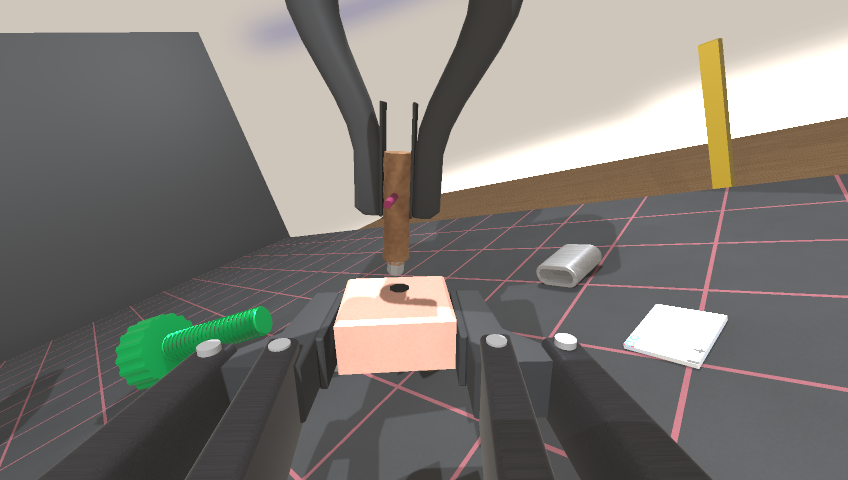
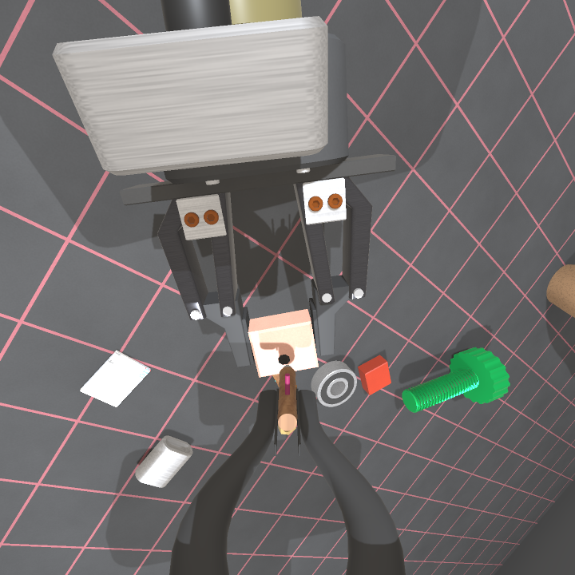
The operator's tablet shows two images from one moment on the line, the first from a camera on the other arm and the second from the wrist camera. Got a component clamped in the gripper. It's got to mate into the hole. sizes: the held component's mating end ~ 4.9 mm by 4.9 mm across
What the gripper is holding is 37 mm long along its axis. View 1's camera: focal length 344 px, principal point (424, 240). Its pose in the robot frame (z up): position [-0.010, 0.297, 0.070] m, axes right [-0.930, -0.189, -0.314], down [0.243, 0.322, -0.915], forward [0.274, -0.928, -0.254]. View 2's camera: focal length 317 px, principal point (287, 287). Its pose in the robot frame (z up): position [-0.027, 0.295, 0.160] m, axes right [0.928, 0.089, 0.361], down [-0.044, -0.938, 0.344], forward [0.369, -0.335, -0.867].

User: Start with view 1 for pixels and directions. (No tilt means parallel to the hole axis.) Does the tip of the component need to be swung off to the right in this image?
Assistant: Yes.
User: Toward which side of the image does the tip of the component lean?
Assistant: Left
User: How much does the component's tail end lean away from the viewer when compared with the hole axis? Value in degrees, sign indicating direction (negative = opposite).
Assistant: -0.5
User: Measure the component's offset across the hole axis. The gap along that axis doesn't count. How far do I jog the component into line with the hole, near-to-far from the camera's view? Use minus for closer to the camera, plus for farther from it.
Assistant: -3.1 mm
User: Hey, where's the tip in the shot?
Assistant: (395, 272)
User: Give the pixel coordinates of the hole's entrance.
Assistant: (399, 287)
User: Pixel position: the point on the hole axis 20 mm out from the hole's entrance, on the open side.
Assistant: (397, 225)
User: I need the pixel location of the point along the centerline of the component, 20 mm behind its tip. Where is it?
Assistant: (396, 210)
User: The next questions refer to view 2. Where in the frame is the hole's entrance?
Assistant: (284, 359)
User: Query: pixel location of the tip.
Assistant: (287, 368)
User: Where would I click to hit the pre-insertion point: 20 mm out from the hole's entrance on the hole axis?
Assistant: (285, 384)
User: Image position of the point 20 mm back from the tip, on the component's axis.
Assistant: (287, 394)
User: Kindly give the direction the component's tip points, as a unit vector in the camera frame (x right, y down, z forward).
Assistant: [0.00, -0.34, 0.94]
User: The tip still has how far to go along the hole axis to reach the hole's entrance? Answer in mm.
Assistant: 3.7 mm
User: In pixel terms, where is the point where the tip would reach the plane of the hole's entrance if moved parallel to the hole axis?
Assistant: (287, 364)
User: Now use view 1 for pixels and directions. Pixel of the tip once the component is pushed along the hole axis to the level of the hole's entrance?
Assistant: (396, 283)
